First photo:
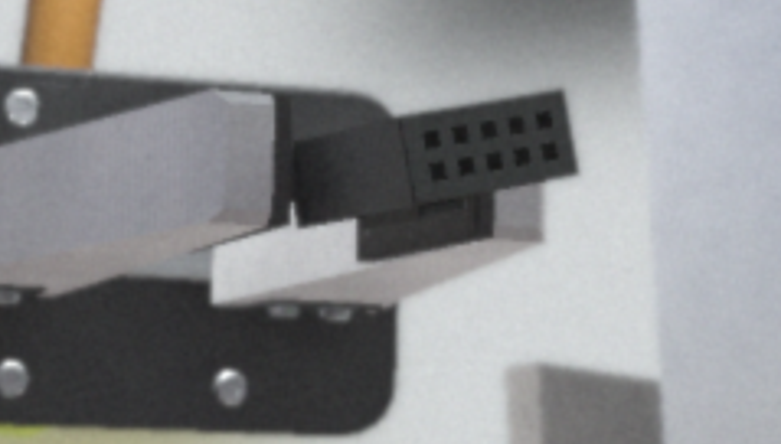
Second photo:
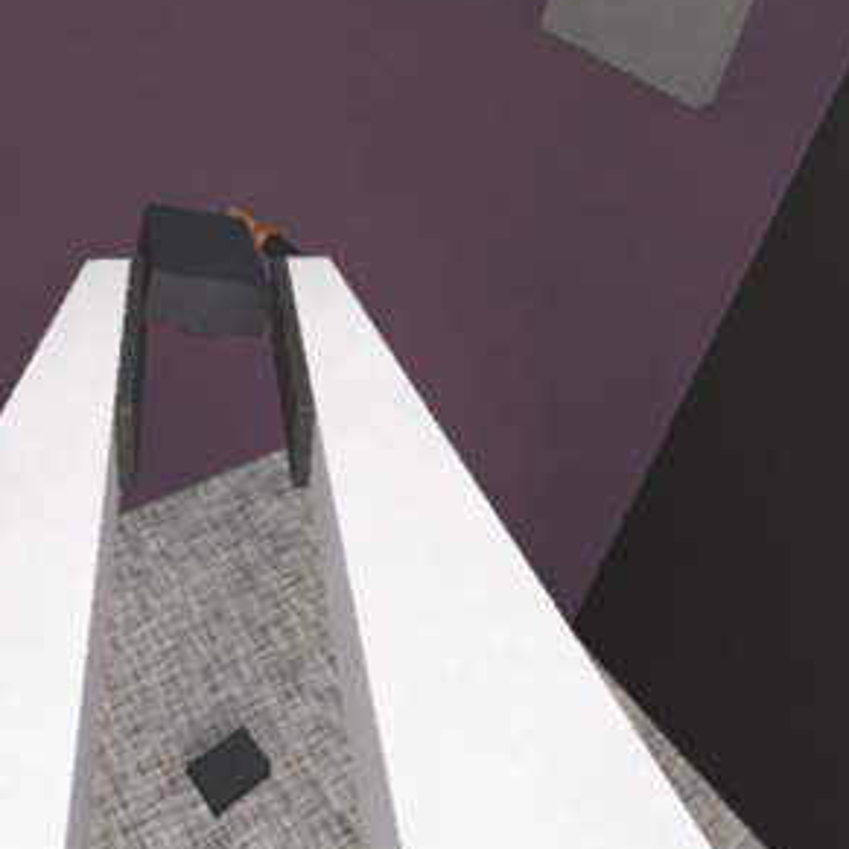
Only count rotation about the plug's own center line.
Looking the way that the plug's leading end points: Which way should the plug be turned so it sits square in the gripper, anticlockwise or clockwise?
anticlockwise
